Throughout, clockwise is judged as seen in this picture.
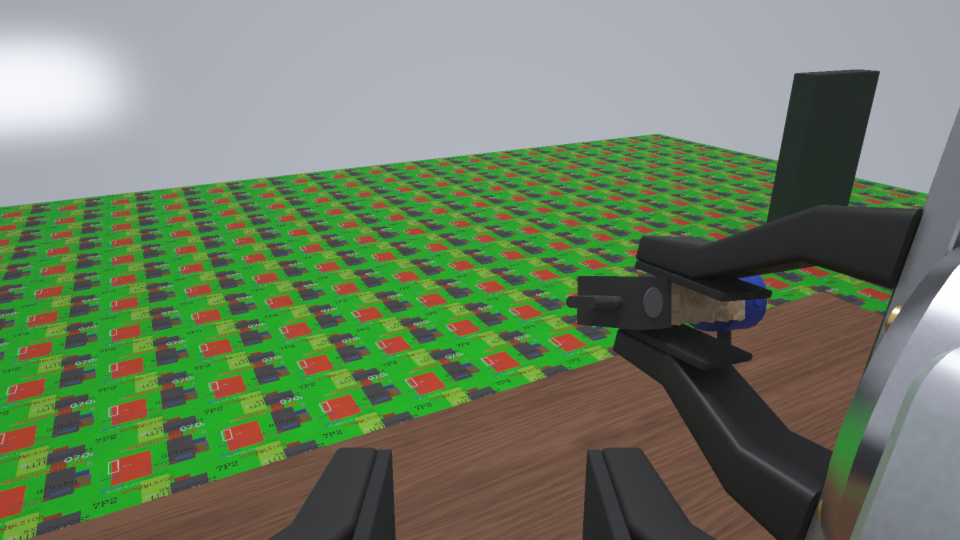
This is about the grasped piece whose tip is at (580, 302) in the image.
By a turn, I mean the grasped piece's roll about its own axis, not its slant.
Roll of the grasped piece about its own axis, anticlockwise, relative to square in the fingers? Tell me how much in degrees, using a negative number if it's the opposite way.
18

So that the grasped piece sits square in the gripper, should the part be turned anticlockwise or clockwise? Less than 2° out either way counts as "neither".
Clockwise
